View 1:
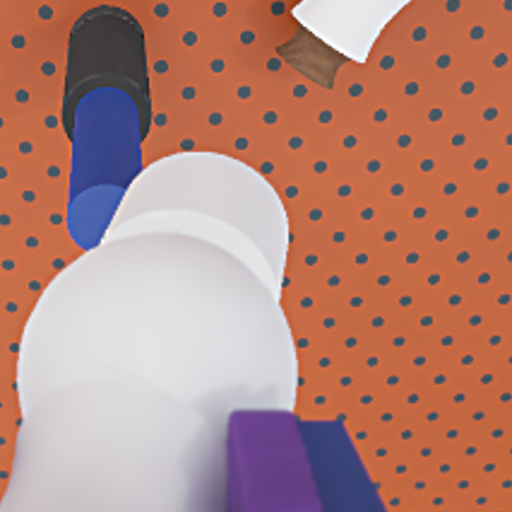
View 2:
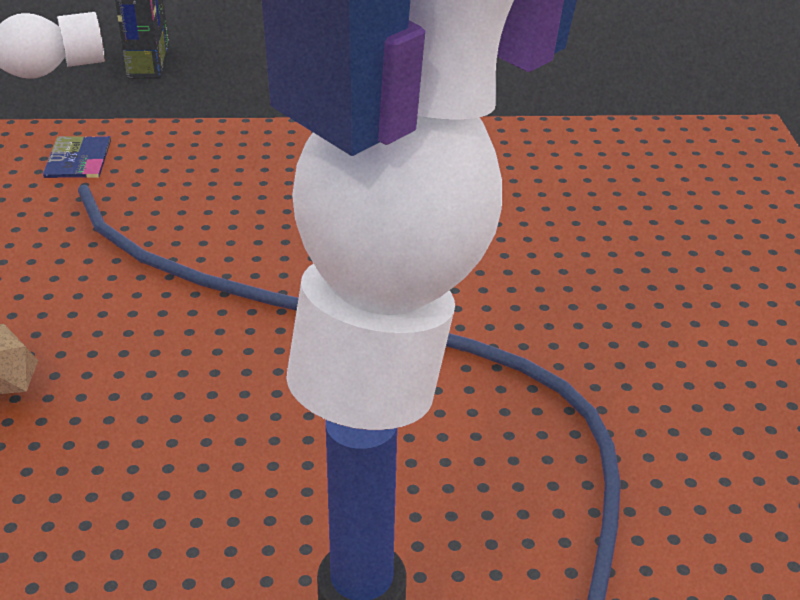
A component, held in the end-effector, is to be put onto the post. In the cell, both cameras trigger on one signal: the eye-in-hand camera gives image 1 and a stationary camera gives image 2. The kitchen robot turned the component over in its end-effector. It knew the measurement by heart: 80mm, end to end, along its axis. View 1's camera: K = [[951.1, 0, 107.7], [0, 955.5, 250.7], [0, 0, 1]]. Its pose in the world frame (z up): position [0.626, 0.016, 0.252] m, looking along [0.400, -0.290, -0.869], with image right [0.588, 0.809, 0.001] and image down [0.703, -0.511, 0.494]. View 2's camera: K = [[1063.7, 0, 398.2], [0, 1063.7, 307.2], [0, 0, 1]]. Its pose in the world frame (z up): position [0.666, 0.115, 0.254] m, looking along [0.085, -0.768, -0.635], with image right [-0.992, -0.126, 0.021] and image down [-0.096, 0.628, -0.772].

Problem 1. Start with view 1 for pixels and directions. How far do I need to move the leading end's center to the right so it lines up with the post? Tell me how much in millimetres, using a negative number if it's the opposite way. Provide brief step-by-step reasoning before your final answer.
Leading end at x=202, y=229, post at x=106, y=220
Gap along the axis ≈ 28.3 mm
Pushed straight on, it lands at x=188, y=150
Its miss has a component of 86.8 px to the right
Scale that way ≈ 5.76 px/mm
Offset = 86.8 / 5.76 = 15.1 mm
Answer: -15.1

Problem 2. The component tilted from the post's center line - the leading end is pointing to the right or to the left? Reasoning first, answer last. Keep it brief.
Leading end at x=202, y=229
50 mm back along its center line: x=127, y=462
If it were straight, that would be at x=246, y=471
The difference has a component of 117.6 px to the left
At about 10.07 px/mm, that's 117.6 / 10.07 = 11.7 mm
Its tail end leans asin(11.7 / 50) = 14° that way, so its leading end points to the right
Answer: right

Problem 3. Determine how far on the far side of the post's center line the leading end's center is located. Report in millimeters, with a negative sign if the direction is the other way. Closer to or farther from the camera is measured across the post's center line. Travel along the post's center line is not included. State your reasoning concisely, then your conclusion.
View 1: leading end at x=202, y=229, post at x=106, y=220
View 2: leading end at x=360, y=386, post at x=361, y=422
Let g be the gap along the axis, d the offset away from view 1's camera, and s the offset to the right in view 1
s ≈ 15.1 mm
In view 1 it looks 1.2 mm out along the axis: 0.47 g + 0.88 d - 0.08 s = 1.2
In view 2 it looks 6.0 mm out along the axis: 0.7 g + 0.45 d - 0.55 s = 6.0
Solving: g = 28.4 mm, d = -12.5 mm
Answer: -12.5
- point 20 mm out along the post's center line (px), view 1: x=106, y=279
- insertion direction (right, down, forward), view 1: [0.00, -0.49, 0.87]
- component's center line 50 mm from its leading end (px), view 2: x=416, y=99
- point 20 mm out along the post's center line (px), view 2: x=361, y=346
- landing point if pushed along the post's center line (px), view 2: x=360, y=498
